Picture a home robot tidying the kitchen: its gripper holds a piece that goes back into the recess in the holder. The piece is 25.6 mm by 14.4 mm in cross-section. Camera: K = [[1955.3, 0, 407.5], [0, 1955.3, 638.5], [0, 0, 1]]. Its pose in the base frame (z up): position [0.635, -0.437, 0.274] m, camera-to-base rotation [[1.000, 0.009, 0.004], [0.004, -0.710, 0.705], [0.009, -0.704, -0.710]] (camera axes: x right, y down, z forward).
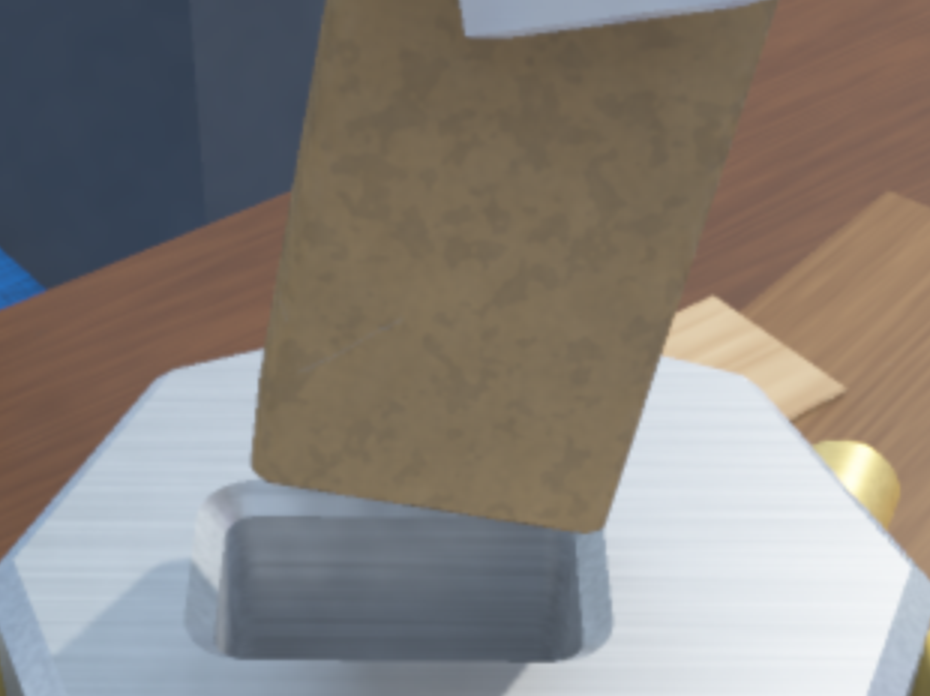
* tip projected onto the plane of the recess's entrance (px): (425, 537)
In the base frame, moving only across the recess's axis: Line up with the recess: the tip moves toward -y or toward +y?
-y
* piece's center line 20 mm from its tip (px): (489, 210)
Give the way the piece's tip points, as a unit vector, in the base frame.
[-0.19, -0.09, -0.98]
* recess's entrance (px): (399, 566)
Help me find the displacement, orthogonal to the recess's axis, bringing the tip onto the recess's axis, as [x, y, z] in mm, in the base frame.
[-2.0, -3.3, 0.1]
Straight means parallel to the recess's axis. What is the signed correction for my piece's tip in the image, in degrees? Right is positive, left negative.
10.8°
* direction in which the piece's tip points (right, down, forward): [-0.20, 0.75, 0.63]
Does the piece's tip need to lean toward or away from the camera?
It needs to lean away from the camera.
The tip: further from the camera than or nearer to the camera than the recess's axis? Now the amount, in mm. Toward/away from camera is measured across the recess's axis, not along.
3 mm further
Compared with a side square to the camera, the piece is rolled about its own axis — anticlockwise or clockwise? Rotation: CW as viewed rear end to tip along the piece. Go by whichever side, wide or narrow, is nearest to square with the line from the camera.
anticlockwise
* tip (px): (427, 455)
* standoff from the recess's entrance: 8 mm
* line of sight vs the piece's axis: 56.4 degrees
